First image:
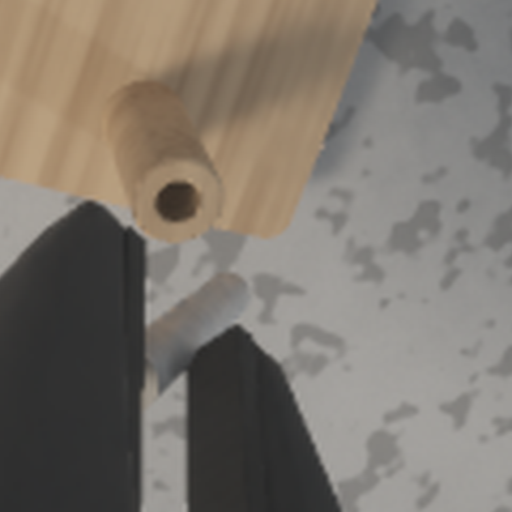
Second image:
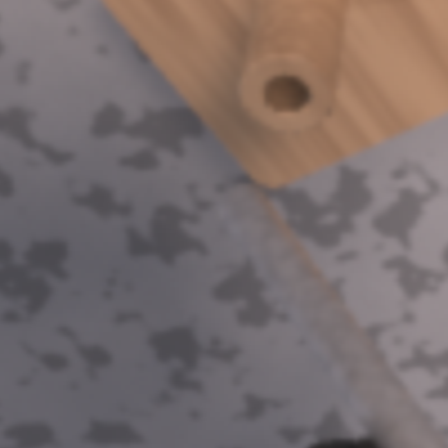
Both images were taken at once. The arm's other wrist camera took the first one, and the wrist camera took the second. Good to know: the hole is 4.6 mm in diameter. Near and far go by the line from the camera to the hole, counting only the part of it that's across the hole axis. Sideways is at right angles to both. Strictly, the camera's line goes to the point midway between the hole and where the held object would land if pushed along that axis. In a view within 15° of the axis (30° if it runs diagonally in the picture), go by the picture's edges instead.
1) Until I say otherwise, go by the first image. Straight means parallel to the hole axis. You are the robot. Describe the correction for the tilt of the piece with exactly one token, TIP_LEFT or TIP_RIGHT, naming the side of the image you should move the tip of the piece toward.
TIP_LEFT
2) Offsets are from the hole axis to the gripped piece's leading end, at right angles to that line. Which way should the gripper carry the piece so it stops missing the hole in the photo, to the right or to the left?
It should carry it to the left.
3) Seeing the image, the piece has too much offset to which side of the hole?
The right
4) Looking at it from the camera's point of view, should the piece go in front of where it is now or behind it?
front
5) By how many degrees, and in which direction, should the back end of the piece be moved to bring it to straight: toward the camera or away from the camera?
29°, away from the camera
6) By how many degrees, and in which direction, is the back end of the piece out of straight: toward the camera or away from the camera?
29°, toward the camera
